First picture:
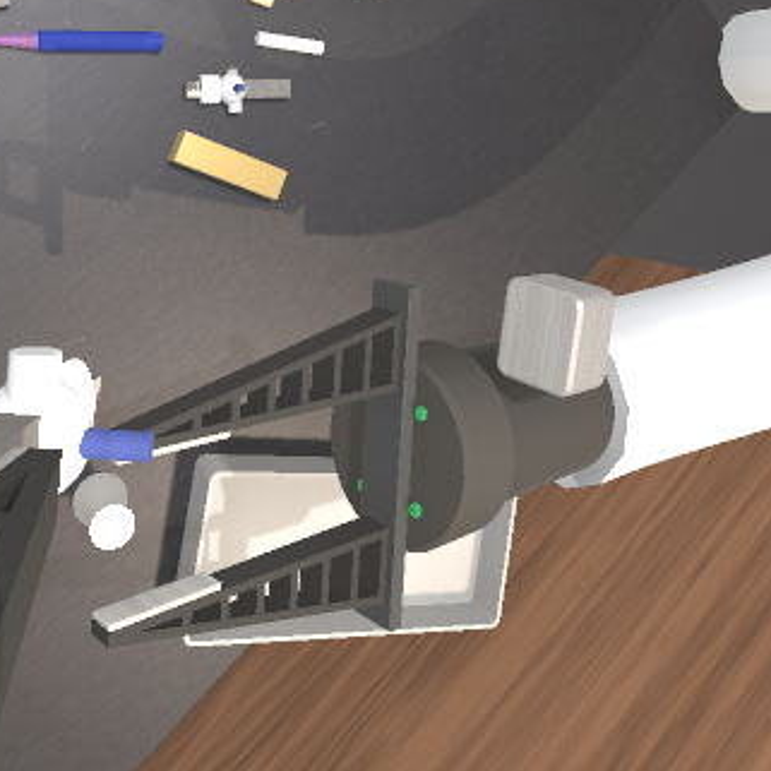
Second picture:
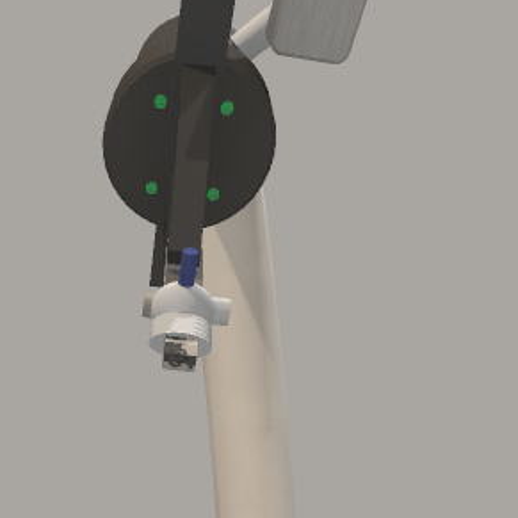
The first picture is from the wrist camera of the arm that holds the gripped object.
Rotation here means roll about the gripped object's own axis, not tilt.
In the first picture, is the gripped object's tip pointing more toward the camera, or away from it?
away
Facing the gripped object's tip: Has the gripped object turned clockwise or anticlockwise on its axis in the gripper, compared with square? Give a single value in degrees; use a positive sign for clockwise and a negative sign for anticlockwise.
0
